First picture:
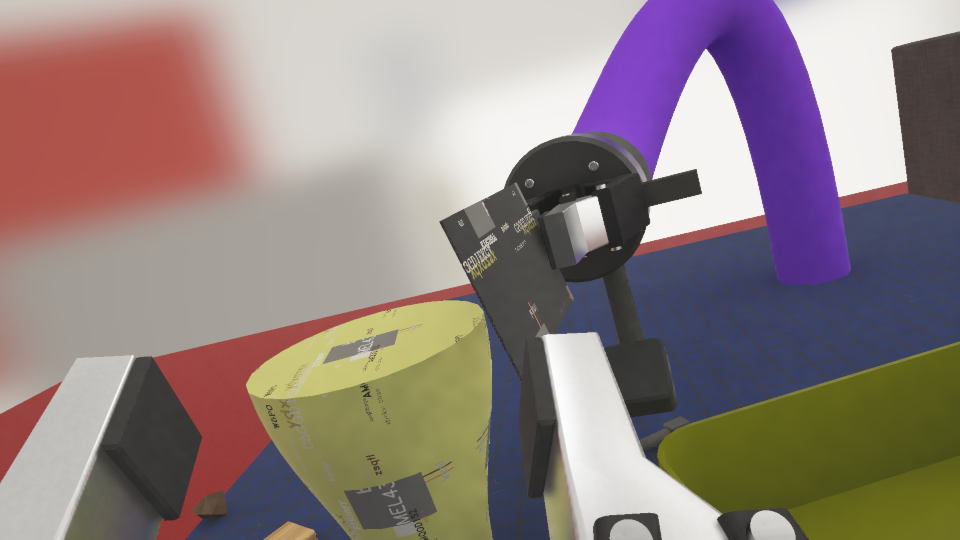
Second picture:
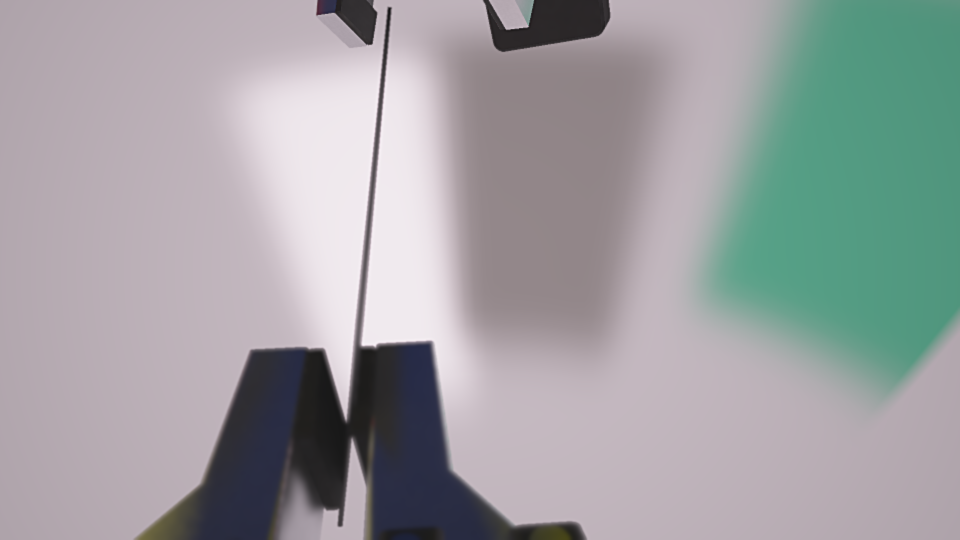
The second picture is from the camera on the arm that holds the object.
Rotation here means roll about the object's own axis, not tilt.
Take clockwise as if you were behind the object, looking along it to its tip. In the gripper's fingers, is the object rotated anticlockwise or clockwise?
clockwise

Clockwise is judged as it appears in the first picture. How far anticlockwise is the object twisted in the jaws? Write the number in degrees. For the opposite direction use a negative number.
11.2

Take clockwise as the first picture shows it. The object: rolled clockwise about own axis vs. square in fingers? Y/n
no
